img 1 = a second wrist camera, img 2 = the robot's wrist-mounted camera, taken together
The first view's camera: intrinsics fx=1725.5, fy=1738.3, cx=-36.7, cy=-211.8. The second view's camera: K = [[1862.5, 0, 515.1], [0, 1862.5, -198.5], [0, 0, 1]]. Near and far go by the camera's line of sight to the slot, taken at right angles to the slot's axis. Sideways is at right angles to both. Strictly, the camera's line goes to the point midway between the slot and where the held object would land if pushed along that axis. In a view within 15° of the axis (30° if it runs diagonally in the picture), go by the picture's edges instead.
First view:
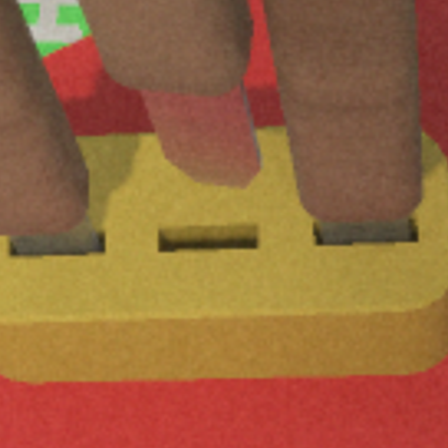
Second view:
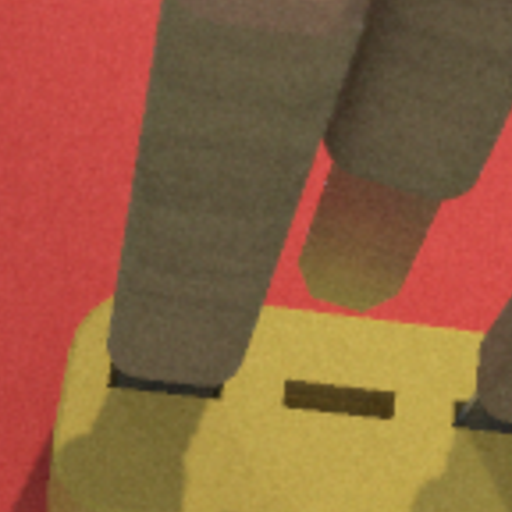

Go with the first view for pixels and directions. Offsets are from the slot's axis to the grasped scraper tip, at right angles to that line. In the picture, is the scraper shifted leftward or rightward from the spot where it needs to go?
It's shifted rightward.
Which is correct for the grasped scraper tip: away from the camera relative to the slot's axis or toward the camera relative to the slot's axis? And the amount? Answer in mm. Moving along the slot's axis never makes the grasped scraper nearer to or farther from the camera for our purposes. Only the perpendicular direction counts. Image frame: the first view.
Toward, 4 mm
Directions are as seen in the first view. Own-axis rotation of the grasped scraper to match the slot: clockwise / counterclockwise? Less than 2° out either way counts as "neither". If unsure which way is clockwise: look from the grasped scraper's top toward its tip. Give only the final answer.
Counterclockwise
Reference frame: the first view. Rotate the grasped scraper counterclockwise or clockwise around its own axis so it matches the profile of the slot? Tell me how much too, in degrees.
Counterclockwise, 10°
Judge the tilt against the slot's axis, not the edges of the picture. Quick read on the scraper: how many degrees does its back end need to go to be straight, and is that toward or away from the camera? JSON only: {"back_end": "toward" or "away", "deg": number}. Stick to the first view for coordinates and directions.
{"back_end": "away", "deg": 3}
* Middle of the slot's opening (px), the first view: (208, 237)
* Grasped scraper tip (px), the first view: (220, 183)
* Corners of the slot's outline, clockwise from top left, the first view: (158, 227), (258, 223), (259, 248), (158, 252)
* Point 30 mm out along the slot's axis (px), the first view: (179, 142)
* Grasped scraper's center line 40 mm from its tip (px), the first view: (178, 43)
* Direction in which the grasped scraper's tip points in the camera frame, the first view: [0.23, 0.54, 0.81]
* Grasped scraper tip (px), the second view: (337, 302)
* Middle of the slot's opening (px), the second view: (339, 399)
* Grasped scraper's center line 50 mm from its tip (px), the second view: (426, 85)
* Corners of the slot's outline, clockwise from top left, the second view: (285, 378), (395, 392), (393, 420), (282, 407)
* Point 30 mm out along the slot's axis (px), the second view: (382, 317)
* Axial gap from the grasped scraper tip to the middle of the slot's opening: 24 mm
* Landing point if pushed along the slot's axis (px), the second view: (306, 370)
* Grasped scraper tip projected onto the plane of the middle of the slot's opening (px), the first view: (241, 258)
